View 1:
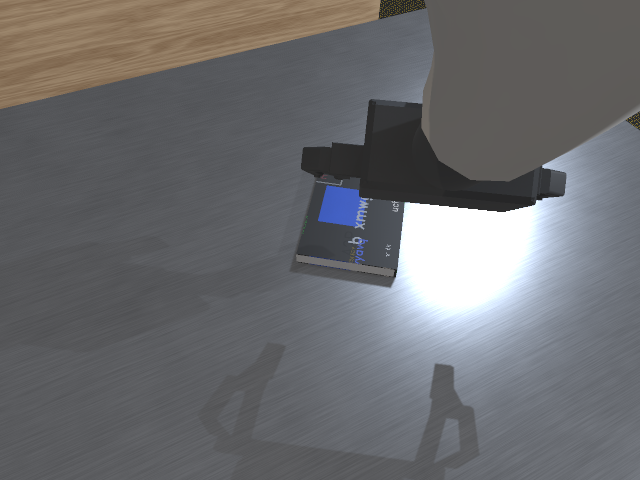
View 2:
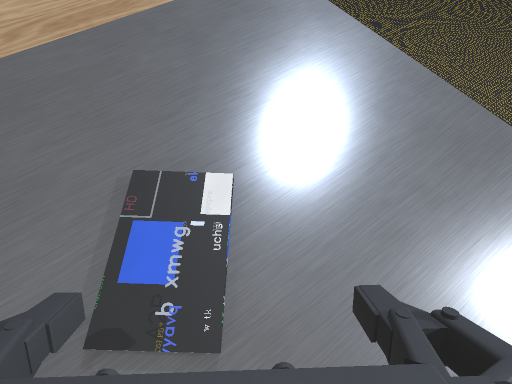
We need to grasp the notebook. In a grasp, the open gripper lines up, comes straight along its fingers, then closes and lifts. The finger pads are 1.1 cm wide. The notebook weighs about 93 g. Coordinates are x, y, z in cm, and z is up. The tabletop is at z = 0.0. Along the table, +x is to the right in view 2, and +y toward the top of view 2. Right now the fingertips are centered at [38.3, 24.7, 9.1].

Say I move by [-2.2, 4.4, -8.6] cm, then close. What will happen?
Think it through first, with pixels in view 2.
Open fingertips: [132, 252] and [273, 250]
Their height above the table: 0.5 cm
Way in: a finger hits the notebook at [123, 267].
Answer: A finger hits the notebook on the way in.
